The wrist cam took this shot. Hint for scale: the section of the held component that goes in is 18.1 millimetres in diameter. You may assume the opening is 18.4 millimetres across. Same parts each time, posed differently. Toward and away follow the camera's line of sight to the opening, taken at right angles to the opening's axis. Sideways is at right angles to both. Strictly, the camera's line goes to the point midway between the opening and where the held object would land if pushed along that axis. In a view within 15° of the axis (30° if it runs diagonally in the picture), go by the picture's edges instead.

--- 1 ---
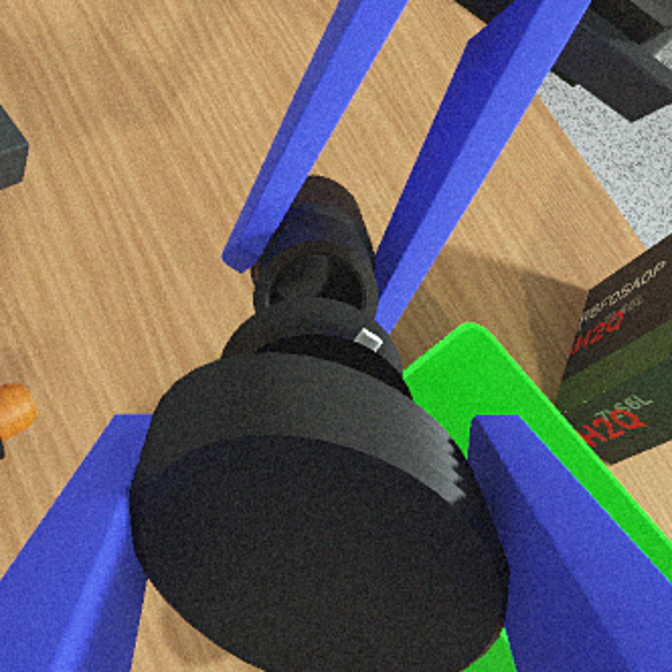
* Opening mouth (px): (315, 300)
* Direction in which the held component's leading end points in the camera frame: [0.04, -0.37, 0.93]

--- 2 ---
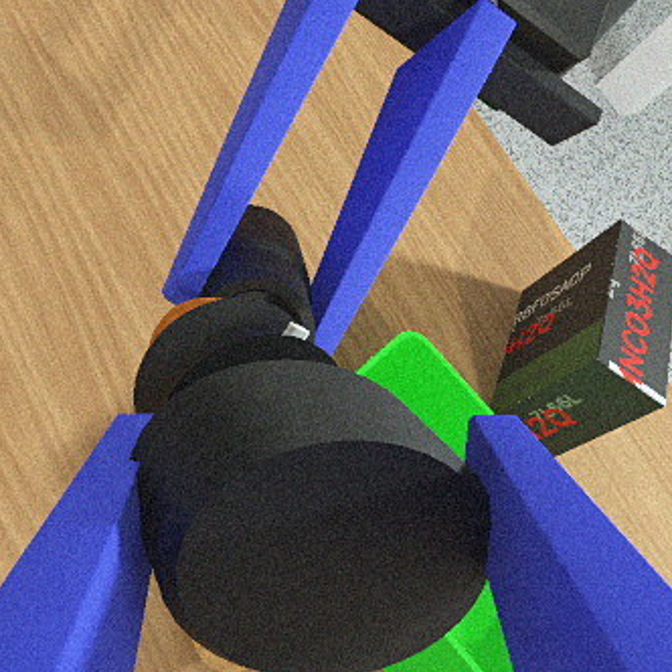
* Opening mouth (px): (254, 334)
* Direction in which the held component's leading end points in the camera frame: [-0.34, -0.37, 0.86]

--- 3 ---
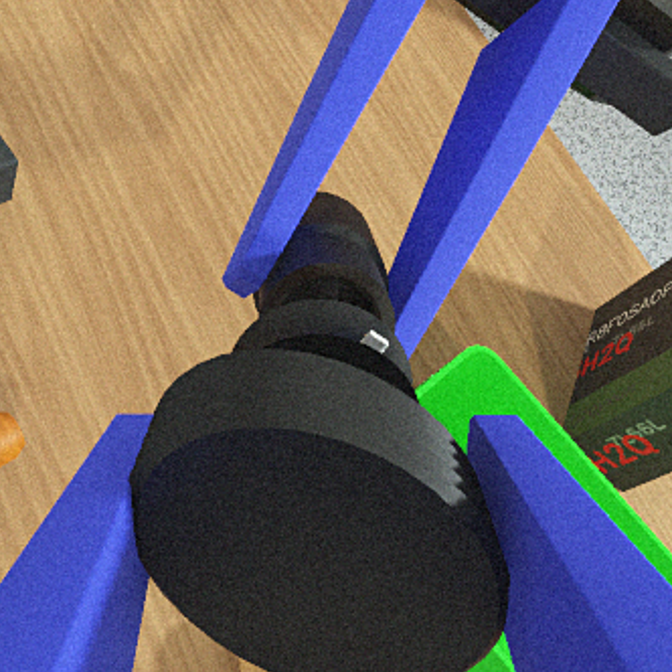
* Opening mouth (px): (326, 327)
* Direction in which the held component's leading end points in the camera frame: [0.08, -0.35, 0.93]

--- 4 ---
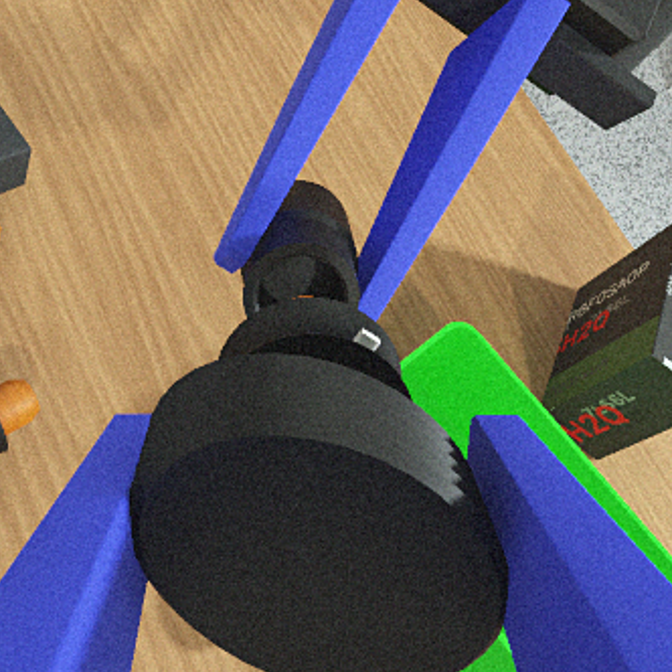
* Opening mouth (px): (300, 298)
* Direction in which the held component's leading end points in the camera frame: [0.03, -0.37, 0.93]

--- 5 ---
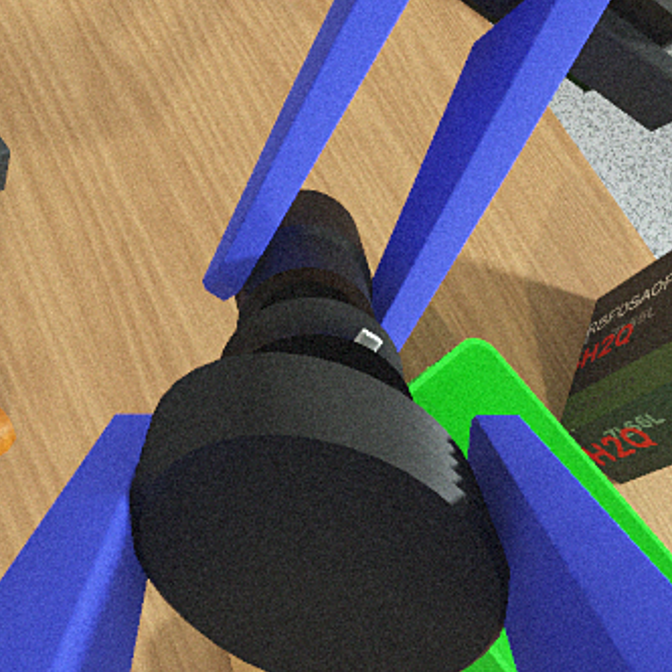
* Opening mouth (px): (306, 333)
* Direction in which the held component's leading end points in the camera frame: [0.04, -0.37, 0.93]

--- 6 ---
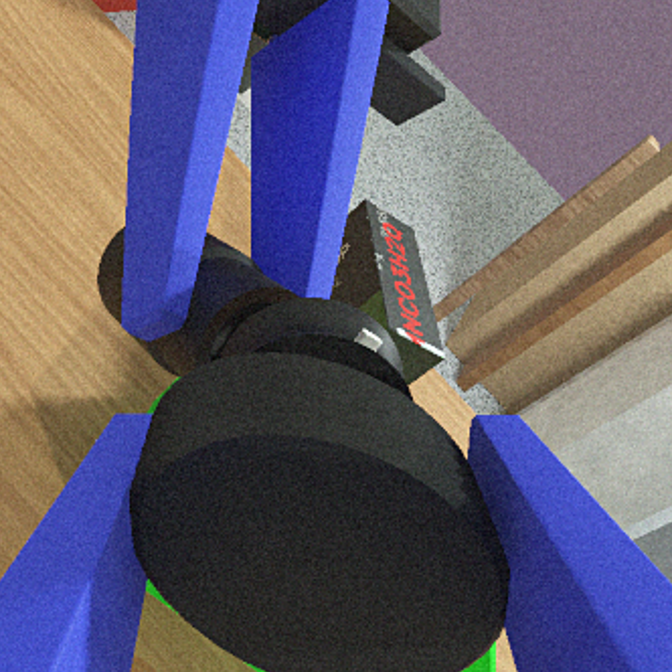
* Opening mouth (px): (259, 353)
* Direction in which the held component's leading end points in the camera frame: [0.04, -0.37, 0.93]

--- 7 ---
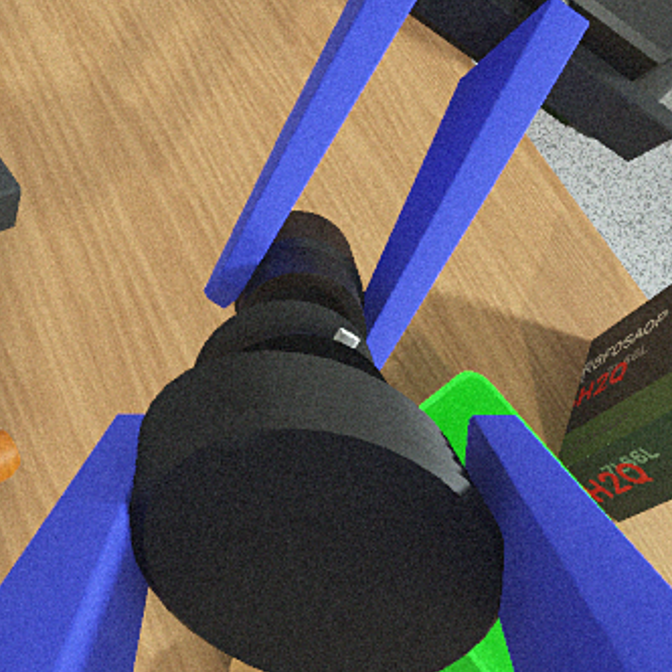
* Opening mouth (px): (300, 335)
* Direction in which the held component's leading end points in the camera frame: [-0.07, -0.34, 0.94]

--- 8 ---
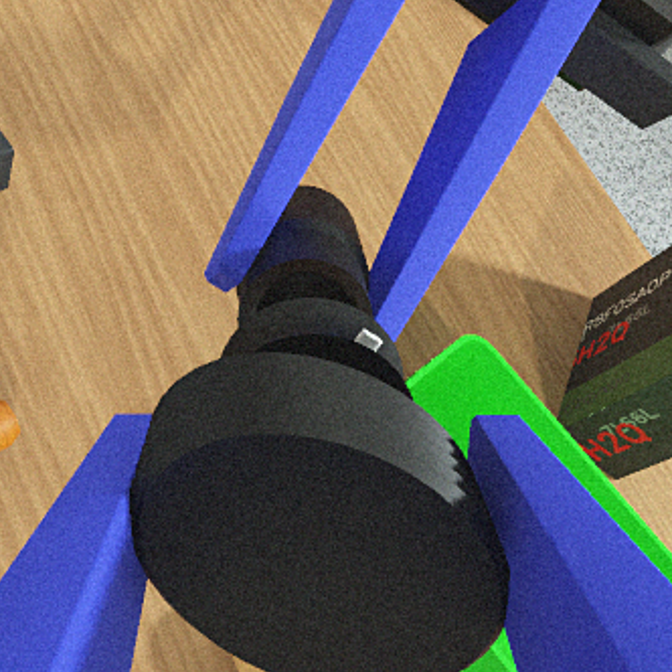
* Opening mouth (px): (304, 322)
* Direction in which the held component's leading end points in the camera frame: [0.04, -0.37, 0.93]
